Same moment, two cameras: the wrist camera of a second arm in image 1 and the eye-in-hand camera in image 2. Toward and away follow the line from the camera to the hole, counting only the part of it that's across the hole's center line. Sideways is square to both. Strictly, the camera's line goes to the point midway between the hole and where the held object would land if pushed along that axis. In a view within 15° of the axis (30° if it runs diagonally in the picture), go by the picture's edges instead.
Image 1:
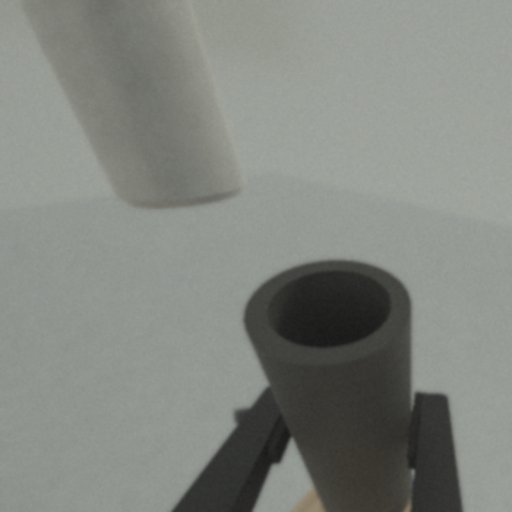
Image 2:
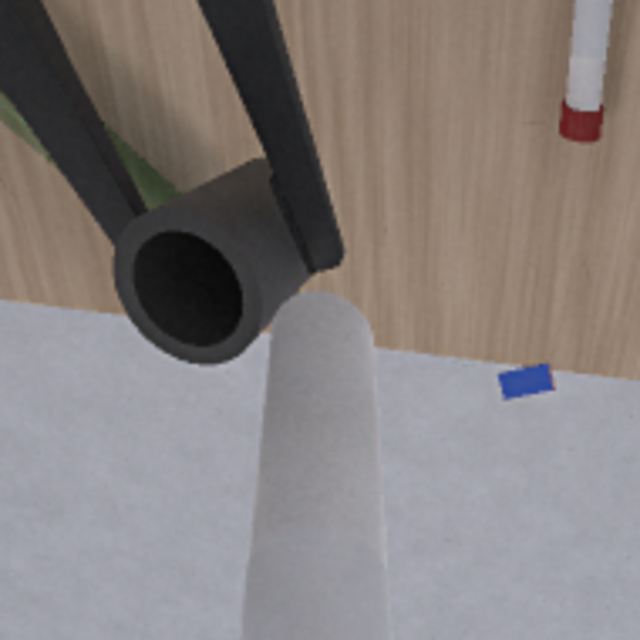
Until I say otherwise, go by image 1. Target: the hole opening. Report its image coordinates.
(331, 305)

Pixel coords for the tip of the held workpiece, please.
(187, 195)

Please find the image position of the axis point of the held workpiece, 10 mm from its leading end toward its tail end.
(149, 100)

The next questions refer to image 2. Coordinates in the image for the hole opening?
(188, 290)

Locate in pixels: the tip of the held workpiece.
(323, 339)

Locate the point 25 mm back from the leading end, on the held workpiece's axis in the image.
(321, 434)

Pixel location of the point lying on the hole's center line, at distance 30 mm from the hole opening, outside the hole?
(108, 353)

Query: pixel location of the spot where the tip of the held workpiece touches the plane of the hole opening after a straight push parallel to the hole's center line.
(334, 322)

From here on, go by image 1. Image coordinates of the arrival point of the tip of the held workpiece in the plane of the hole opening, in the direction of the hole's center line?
(213, 253)

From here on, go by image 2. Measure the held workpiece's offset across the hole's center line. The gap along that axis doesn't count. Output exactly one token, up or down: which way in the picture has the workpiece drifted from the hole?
down

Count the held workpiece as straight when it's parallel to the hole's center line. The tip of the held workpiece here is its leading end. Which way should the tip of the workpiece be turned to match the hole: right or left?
Right

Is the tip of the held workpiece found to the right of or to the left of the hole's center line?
Right

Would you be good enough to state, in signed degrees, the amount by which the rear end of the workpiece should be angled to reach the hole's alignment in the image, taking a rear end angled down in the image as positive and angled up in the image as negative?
-10.1°

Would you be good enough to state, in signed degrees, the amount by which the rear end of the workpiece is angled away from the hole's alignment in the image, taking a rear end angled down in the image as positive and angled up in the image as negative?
+10.1°
